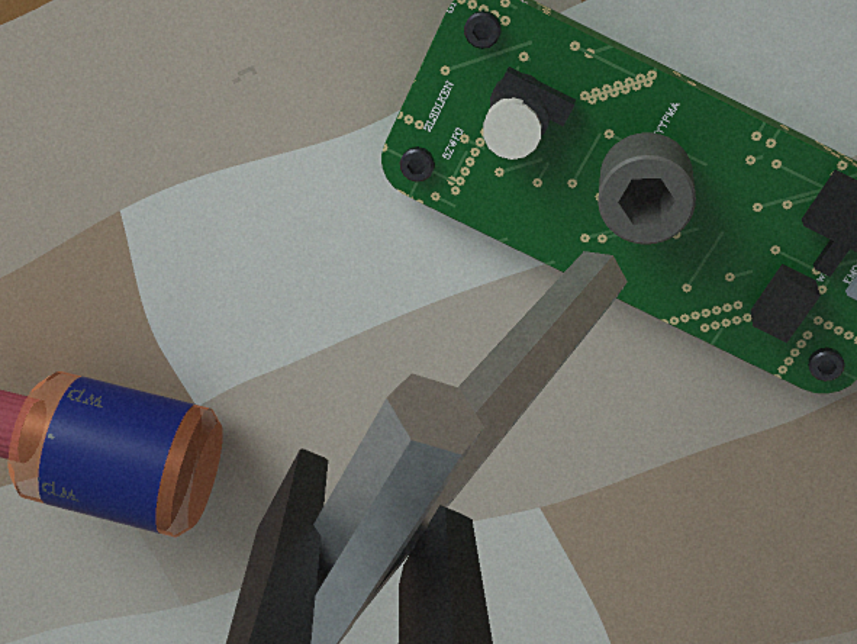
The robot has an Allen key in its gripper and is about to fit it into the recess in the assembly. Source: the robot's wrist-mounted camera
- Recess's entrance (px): (646, 201)
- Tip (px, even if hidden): (599, 275)
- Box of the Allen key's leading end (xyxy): [576, 253, 623, 297]
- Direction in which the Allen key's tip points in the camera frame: [0.47, -0.41, 0.78]
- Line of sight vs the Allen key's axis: 31°
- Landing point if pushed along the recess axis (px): (604, 210)
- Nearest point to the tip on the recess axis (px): (647, 266)
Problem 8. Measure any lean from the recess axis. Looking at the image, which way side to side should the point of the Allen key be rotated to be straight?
Left
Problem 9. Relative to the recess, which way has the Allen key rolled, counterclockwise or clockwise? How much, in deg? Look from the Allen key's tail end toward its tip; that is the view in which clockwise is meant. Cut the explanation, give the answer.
2° clockwise
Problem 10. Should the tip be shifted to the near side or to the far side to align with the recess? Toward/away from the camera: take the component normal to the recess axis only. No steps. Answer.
Near side
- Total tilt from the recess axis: 18°
